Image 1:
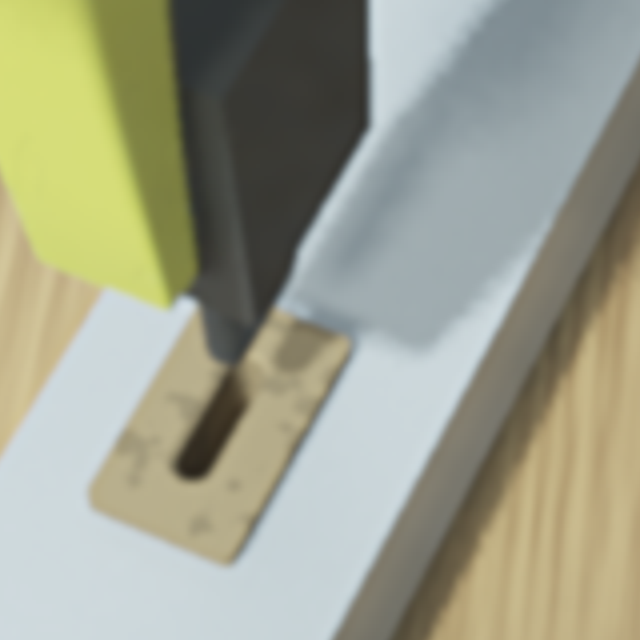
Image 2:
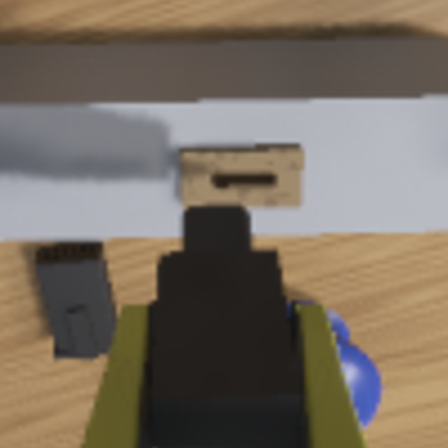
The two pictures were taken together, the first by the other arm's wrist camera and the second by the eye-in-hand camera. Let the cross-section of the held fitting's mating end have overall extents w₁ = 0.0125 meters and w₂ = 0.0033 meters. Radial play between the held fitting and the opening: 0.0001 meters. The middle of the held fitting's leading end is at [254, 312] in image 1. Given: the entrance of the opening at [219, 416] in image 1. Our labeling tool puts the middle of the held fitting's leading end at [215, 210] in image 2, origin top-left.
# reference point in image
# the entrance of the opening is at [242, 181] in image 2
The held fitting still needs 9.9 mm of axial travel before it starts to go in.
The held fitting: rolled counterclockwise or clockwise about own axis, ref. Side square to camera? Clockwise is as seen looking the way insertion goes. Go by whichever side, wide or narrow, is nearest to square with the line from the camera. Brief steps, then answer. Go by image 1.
Across its tip, its midline runs from [238, 306] to [269, 319]
Square to the camera, that would run from [237, 315] to [271, 310]
So it's rolled about 35° clockwise
Final answer: clockwise
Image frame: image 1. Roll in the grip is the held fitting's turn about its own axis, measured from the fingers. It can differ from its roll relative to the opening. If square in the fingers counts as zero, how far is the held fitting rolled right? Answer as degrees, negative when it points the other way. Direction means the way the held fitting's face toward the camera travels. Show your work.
Across its tip, its midline runs from [238, 306] to [269, 319]
Square in the fingers, that would run from [238, 306] to [269, 319]
So it's rolled about 0°
Final answer: 0
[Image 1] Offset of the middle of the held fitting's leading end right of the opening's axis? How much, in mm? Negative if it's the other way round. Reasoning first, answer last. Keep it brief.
Tip at [254, 312], opening at [219, 416]
Gap along the axis ≈ 9.9 mm
Pushed straight in, it lands at [261, 373]
Its miss has a component of 48.0 px right
Scale that way ≈ 11.86 px/mm
Offset = 48.0 / 11.86 = 4.0 mm
Final answer: +4.0
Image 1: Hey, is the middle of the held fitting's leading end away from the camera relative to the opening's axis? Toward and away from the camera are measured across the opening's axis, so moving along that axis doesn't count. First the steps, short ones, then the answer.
Image 1: tip at [254, 312], opening at [219, 416]
Image 2: tip at [215, 210], opening at [242, 181]
Let g be the gap along the axis, d the offset away from image 1's camera, and s the offset to the right in image 1
s ≈ 4.0 mm
In image 1 it looks 7.9 mm out along the axis: 0.49 g + 0.87 d - 0.02 s = 7.9
In image 2 it looks -5.1 mm across the axis (right is positive): -0.85 d - 0.53 s = -5.1
Solving: g = 10.1 mm, d = 3.5 mm
Final answer: yes
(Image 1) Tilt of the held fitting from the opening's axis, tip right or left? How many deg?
right, 1°
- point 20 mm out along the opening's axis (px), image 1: [199, 290]
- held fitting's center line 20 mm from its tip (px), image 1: [234, 175]
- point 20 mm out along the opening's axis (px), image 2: [246, 254]
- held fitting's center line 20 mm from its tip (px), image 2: [219, 291]
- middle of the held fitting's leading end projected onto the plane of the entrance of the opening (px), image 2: [214, 176]
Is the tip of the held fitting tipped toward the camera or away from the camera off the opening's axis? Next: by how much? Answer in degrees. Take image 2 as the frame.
0°
